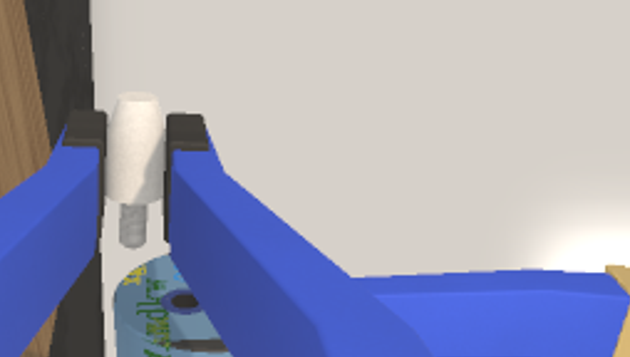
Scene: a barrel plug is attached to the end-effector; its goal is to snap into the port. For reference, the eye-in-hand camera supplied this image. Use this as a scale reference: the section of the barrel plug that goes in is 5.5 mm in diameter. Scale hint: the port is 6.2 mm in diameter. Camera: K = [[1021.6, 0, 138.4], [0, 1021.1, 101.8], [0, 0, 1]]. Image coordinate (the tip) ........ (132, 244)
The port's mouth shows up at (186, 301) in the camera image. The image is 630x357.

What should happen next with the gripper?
Tilt the barrel plug's back end 5° left and 3° towards the camera, pivoting on its tip. Move the barrel plug 10.3 mm right and 4.4 mm towards the camera. Then slide it straight in.
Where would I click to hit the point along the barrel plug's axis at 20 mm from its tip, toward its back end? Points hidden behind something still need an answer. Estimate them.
(135, 151)
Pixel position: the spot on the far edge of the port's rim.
(185, 293)
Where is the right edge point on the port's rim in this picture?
(201, 300)
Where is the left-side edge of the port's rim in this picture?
(170, 301)
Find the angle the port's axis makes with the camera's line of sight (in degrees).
60
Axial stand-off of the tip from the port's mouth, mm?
10.9 mm
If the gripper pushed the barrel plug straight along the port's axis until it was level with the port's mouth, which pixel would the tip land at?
(135, 292)
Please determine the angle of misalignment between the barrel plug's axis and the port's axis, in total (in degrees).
6
